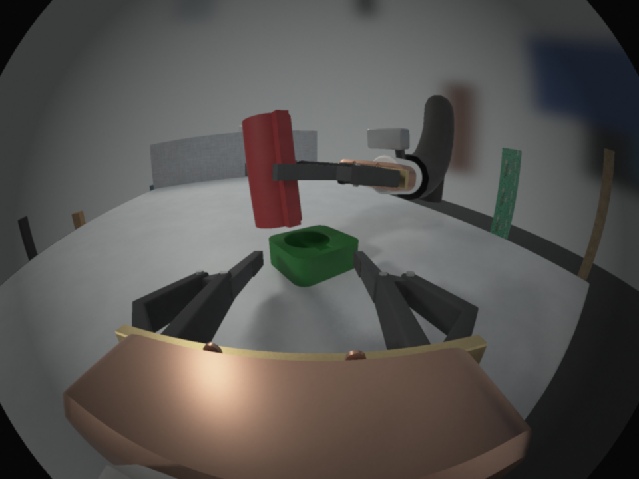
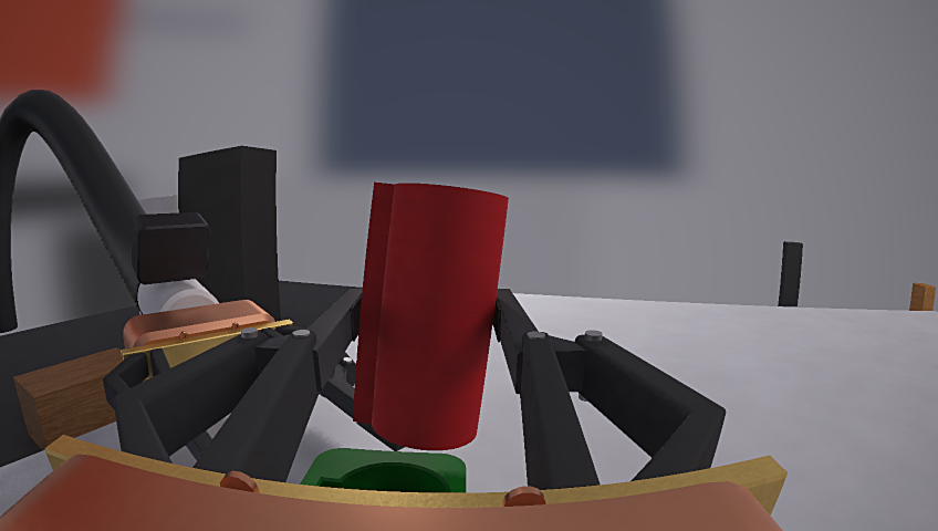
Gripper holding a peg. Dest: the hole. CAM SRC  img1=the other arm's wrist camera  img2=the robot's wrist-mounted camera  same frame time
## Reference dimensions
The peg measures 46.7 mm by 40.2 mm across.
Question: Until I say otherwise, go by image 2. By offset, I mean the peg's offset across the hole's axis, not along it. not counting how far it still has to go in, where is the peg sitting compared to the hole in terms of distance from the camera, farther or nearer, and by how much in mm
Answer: farther, 20 mm
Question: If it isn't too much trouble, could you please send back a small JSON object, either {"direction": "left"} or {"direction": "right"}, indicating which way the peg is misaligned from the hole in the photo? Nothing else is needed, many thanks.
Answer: {"direction": "right"}
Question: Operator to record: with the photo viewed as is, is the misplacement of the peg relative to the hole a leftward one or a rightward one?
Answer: Rightward
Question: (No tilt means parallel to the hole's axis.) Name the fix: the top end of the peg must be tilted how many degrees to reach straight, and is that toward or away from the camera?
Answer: 1.6 degrees toward the camera
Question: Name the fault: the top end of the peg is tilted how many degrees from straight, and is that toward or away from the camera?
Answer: 1.6 degrees away from the camera
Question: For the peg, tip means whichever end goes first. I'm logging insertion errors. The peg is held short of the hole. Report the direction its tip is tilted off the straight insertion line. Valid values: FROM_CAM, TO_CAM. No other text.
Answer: TO_CAM
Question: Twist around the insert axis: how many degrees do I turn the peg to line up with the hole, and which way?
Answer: 1.9°, clockwise
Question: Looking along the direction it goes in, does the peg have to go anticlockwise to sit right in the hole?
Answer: No
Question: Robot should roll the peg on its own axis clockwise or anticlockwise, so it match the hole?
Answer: clockwise
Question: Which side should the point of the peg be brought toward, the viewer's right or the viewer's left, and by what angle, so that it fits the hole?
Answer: The viewer's right, 6.9°
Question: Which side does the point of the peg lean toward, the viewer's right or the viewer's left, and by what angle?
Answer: The viewer's left, 6.9°
